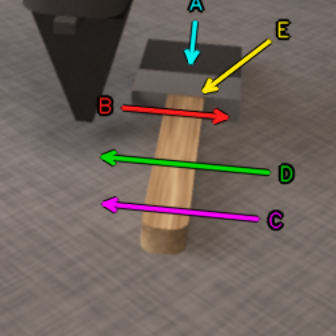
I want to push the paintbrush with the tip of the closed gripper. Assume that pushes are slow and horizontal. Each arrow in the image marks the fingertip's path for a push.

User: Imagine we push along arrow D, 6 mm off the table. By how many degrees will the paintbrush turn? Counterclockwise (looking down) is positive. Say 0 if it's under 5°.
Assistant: -27

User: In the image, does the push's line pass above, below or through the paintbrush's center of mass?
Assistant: Below it

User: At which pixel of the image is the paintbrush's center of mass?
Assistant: (185, 106)

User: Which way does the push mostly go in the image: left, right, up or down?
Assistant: left
